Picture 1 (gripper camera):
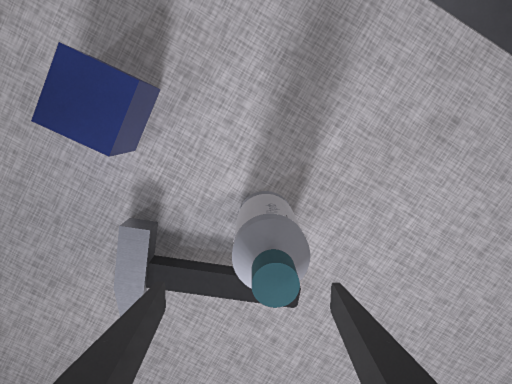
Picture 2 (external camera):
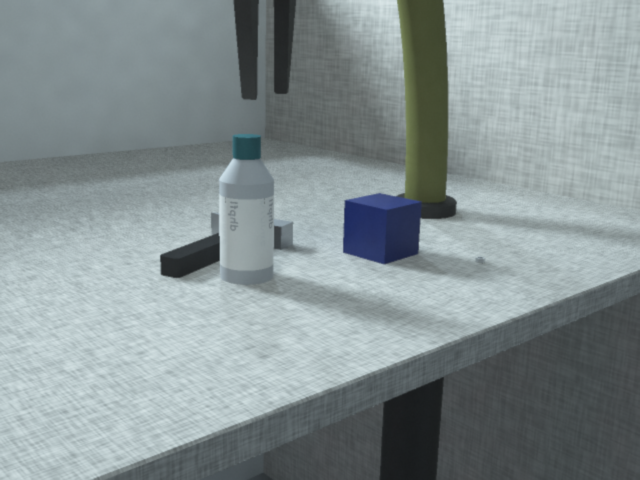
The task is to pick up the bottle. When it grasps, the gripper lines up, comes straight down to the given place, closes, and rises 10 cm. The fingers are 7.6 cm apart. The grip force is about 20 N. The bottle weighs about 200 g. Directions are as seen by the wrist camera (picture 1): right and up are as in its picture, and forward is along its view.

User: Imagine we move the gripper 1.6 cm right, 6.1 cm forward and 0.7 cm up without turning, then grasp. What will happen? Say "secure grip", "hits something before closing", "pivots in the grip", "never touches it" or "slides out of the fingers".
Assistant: secure grip
